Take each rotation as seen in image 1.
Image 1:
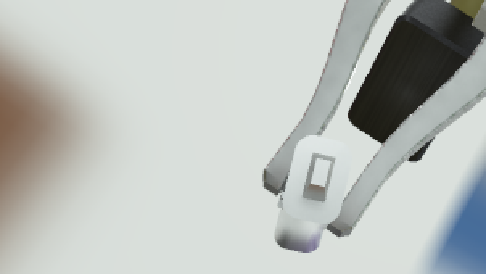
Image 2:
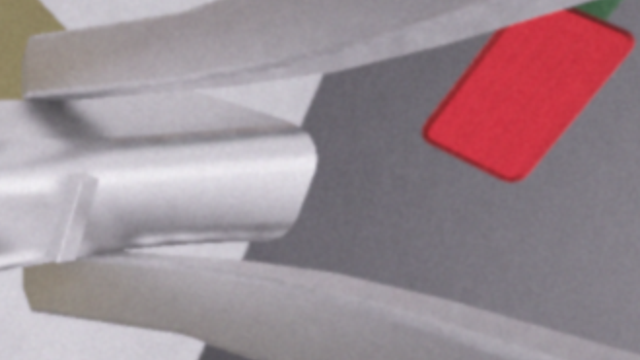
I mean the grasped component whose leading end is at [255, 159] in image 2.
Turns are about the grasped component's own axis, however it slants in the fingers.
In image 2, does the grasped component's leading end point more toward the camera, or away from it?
Away
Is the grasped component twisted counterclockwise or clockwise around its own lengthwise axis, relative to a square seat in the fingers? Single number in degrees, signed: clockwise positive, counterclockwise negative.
-21
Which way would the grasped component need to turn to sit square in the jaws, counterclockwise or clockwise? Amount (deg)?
21° clockwise
